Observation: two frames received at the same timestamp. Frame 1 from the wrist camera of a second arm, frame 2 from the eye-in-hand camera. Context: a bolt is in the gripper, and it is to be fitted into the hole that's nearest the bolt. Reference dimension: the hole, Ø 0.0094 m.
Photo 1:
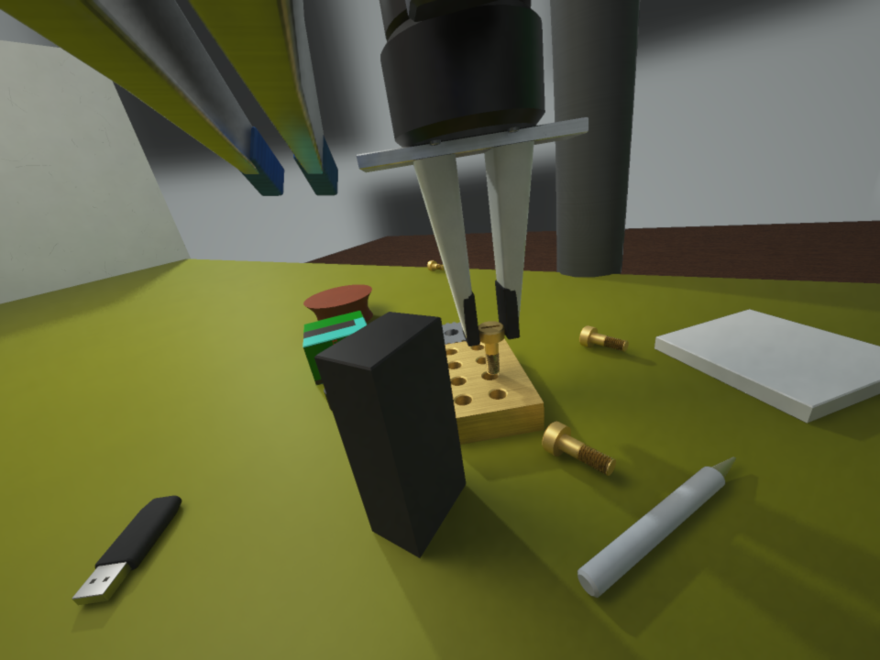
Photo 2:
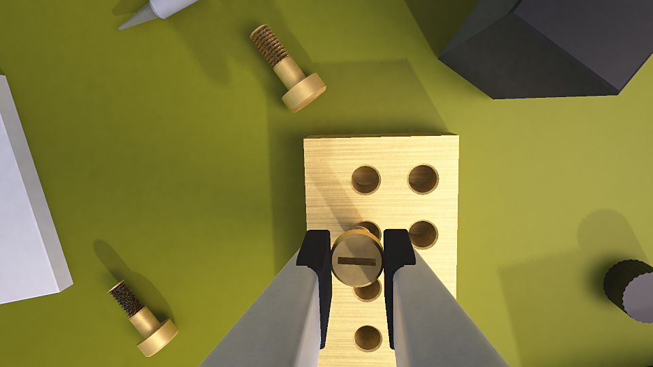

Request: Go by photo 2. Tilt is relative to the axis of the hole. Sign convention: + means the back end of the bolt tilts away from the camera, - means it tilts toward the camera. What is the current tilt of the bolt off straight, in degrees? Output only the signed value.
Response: -4
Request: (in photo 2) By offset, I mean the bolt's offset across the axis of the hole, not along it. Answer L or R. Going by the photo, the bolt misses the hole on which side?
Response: L
